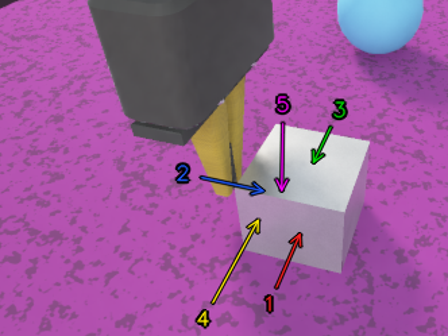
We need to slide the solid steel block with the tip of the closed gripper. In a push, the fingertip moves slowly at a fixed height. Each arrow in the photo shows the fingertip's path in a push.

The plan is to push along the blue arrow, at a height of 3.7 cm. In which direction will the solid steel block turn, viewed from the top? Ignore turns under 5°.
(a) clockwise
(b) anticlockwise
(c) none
b
